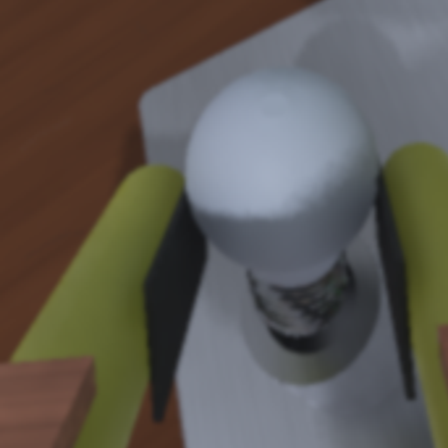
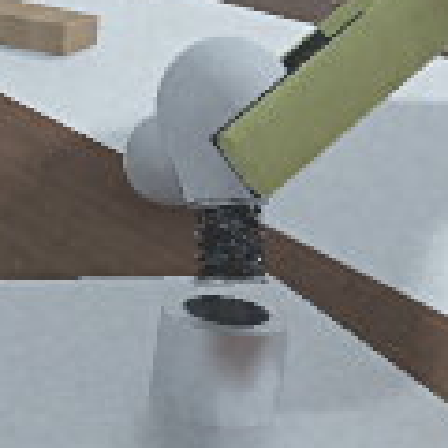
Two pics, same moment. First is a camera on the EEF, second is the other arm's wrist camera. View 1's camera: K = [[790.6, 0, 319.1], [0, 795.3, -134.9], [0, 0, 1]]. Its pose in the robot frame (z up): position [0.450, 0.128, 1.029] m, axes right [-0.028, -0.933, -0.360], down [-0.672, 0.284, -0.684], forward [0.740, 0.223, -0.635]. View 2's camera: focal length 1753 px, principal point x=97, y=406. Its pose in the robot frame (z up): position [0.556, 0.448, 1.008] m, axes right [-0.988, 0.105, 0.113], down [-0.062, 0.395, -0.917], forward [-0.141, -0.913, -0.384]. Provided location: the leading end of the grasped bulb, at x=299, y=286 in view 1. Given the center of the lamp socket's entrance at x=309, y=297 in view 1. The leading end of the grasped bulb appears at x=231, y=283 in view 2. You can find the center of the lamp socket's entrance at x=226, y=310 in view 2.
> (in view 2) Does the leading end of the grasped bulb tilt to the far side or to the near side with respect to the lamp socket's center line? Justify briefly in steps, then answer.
If it were straight, the grasped bulb would be seen about 72° from end-on
It's seen about 88° from end-on
Its back end leans 88 - 72 = 16° to the far side, so its leading end points to the near side
=> Near side
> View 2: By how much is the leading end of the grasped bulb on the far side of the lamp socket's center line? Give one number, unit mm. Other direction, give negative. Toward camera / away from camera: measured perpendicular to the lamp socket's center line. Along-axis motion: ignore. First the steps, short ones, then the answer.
View 2: leading end at x=231, y=283, lamp socket at x=226, y=310
View 1: leading end at x=299, y=286, lamp socket at x=309, y=297
Let g be the gap along the axis, d the offset away from view 2's camera, and s the offset to the right in view 2
s ≈ 0.1 mm
In view 2 it looks 4.6 mm out along the axis: 0.95 g + 0.32 d = 4.6
In view 1 it looks 1.9 mm out along the axis: 0.48 g - 0.75 d - 0.46 s = 1.9
Solving: g = 4.7 mm, d = 0.4 mm
=> 0.4
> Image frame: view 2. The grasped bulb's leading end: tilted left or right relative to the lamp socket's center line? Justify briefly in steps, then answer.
Leading end at x=231, y=283
30 mm back along its center line: x=225, y=102
If it were straight, that would be at x=257, y=107
The difference has a component of 33.5 px left
At about 6.12 px/mm, that's 33.5 / 6.12 = 5.5 mm
Its back end leans asin(5.5 / 30) = 11° that way, so its leading end points right
=> Right
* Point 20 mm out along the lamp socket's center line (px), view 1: x=253, y=245
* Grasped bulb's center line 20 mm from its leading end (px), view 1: x=288, y=208
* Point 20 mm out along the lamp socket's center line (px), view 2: x=244, y=196
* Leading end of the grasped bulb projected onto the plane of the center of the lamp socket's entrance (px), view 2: x=227, y=309
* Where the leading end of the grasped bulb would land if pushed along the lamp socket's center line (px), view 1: x=311, y=297
